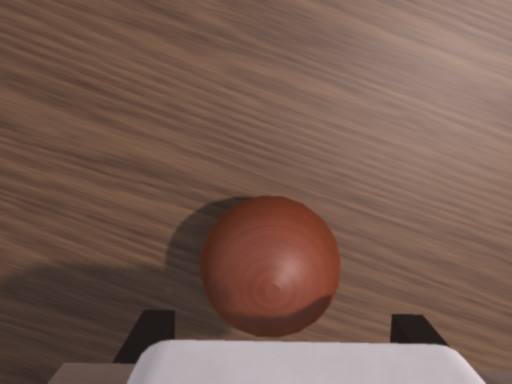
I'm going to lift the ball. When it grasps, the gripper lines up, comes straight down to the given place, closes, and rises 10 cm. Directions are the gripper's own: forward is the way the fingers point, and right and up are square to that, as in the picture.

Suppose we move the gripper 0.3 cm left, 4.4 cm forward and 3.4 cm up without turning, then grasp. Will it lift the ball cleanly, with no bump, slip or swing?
No

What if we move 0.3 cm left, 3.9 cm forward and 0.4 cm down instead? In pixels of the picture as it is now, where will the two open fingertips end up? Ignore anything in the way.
(185, 293) and (356, 296)

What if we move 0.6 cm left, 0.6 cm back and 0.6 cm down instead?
(155, 349) and (376, 352)

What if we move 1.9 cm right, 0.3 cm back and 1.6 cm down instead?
(229, 372) and (444, 376)

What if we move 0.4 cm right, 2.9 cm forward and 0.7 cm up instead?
(199, 275) and (380, 278)
